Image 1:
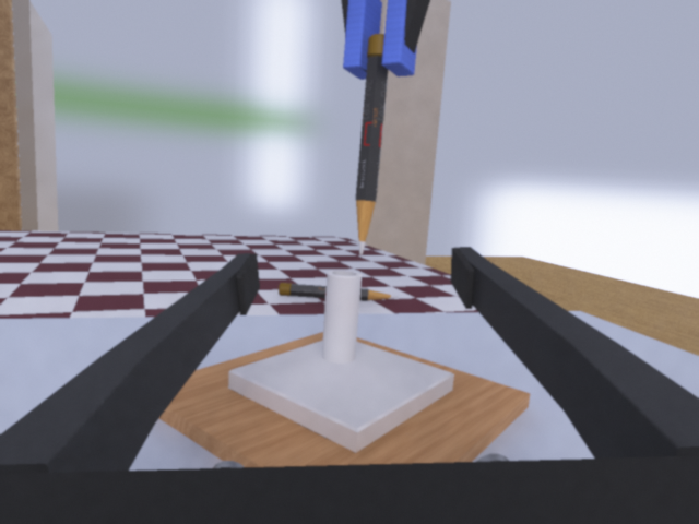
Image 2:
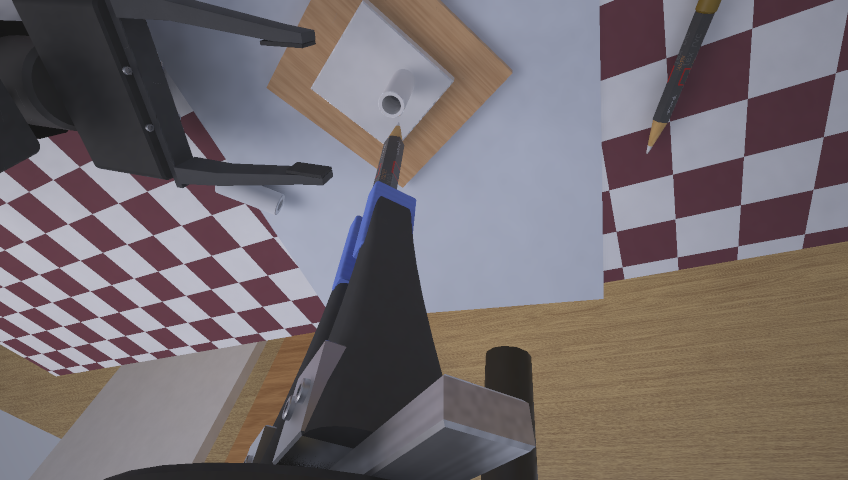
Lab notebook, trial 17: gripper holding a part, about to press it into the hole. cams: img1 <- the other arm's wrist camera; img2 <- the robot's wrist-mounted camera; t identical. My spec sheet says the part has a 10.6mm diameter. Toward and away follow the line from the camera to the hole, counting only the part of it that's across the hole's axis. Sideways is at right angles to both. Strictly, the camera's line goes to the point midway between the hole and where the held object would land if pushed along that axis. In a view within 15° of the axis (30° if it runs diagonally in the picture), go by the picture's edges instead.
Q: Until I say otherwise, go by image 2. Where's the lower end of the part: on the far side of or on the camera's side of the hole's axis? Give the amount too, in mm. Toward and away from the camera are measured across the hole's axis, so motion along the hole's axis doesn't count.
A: Far side, 3.7 mm
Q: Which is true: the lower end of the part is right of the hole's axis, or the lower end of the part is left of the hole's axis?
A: Right
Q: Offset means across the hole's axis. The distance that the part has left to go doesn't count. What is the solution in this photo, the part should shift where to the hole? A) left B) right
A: A
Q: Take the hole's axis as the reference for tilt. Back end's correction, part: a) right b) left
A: b
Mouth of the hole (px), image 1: [344, 273]
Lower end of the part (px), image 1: [360, 254]
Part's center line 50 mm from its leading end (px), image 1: [370, 144]
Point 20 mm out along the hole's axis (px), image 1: [347, 228]
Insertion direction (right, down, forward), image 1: [-0.07, 0.98, 0.17]
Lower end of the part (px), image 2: [398, 123]
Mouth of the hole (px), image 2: [391, 105]
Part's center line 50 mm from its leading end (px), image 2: [388, 170]
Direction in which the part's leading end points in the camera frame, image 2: [0.04, -0.66, 0.75]
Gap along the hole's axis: 8.0 mm
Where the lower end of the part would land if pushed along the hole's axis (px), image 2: [401, 117]
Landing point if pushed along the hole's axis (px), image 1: [359, 271]
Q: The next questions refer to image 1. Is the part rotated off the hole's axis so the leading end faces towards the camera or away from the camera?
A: Towards
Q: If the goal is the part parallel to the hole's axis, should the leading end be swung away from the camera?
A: Yes
